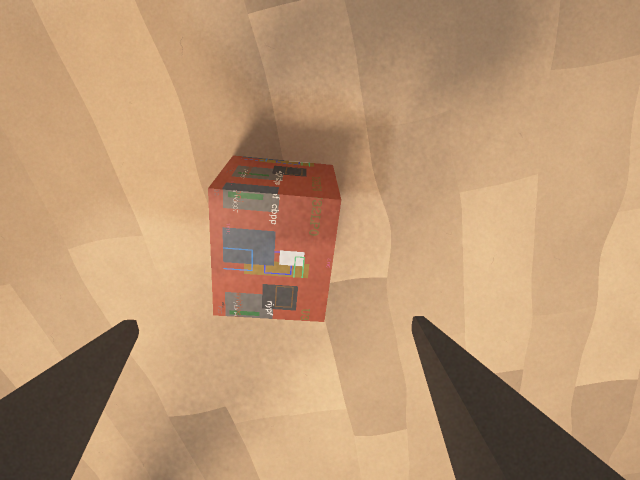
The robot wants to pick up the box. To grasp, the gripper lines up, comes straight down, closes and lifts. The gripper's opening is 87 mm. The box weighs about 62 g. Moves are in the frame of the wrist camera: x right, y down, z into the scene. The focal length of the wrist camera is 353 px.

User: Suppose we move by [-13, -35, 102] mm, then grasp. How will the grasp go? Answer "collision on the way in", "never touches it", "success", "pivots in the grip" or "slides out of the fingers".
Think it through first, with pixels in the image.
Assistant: Open fingertips: [203, 225] and [347, 225]
Their height above the table: 14 mm
Way in: clear.
The fingers overlap it by 45 mm from their tips.
Width at the pads: 61 mm
Once gripped, the pads press on it about 5° from head-on.
Weight: about 62 g
Center of mass: [276, 235], 1 mm horizontally from the middle of where it's gripped
The pads can hold that.
Answer: success

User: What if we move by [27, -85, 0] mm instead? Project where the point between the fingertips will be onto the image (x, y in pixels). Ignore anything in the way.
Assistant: [363, 56]

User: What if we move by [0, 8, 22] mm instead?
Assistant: [283, 331]

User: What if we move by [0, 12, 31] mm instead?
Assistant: [286, 333]

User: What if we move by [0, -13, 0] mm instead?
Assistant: [276, 284]
